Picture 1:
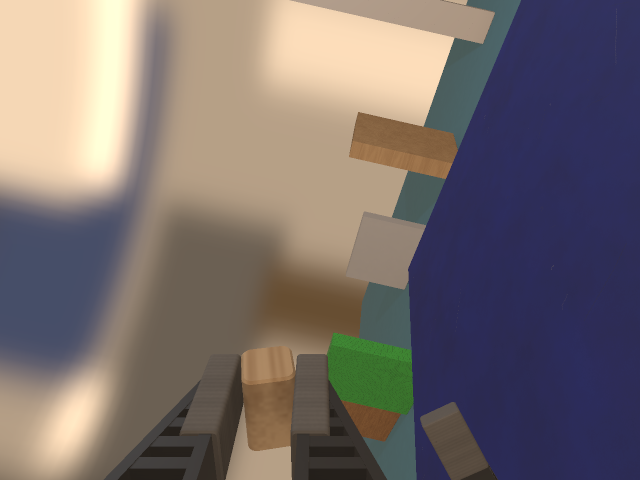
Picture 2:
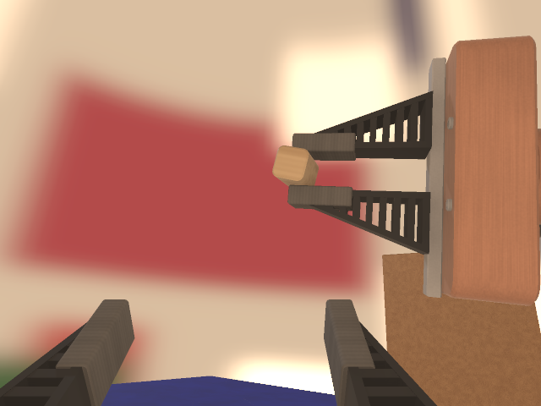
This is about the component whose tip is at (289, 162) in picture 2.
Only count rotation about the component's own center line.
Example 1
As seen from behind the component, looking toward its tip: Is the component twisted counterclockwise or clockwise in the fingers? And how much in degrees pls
counterclockwise, 10°
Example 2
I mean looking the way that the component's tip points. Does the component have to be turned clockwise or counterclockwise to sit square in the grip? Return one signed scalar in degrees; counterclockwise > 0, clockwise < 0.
-10
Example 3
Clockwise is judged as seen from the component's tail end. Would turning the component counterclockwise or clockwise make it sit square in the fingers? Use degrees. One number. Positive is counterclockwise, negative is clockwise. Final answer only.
-10
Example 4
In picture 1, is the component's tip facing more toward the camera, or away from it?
away
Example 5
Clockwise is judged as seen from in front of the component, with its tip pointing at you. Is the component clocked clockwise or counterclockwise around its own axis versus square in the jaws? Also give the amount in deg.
clockwise, 10°
